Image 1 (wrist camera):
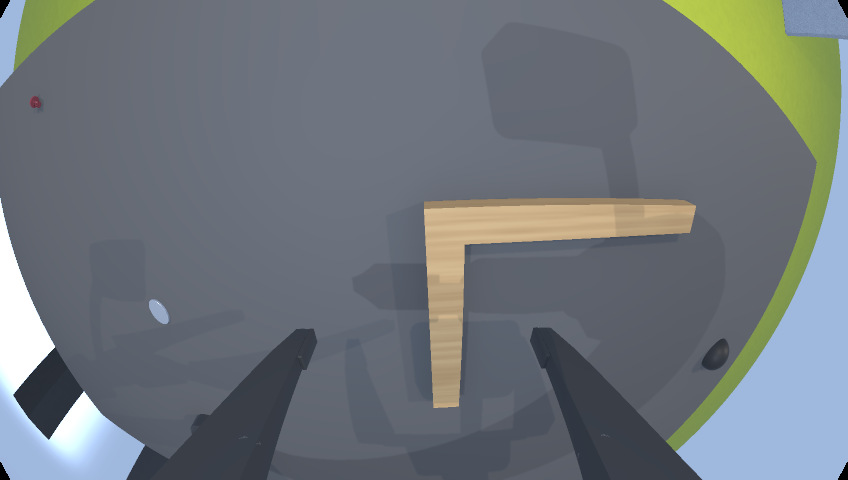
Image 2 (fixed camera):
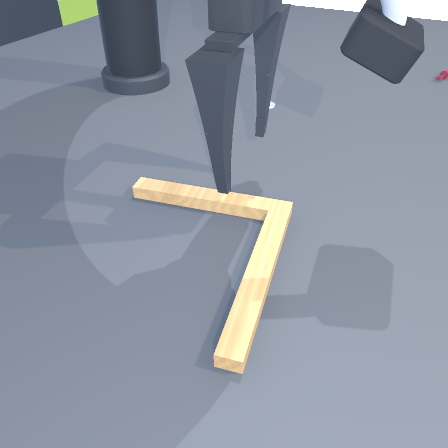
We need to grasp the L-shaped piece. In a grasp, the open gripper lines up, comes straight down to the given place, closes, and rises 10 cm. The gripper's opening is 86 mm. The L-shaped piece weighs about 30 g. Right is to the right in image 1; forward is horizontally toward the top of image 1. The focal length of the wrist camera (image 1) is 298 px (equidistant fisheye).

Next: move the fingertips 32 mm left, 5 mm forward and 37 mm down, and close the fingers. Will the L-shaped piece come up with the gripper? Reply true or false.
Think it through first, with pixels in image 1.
Open fingertips: (278, 275) and (446, 278)
Their height above the table: 4 mm
Way in: a finger hits the L-shaped piece at (450, 278).
Answer: false
